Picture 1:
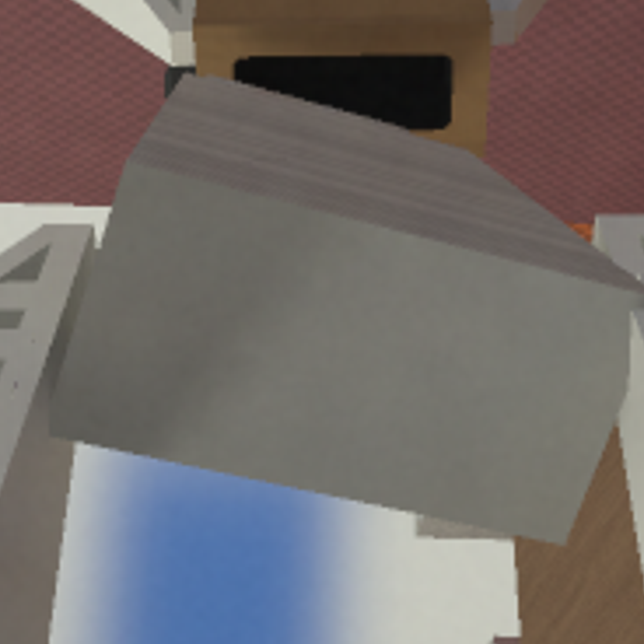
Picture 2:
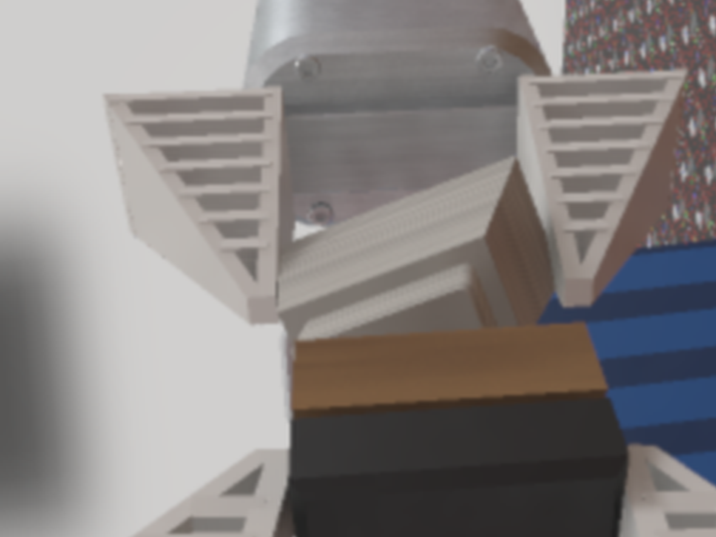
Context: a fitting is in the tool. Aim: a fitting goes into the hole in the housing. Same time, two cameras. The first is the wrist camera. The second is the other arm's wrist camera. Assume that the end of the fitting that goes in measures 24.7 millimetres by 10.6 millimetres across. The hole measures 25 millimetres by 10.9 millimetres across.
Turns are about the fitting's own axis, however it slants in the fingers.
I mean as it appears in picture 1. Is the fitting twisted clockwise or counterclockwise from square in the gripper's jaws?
Clockwise
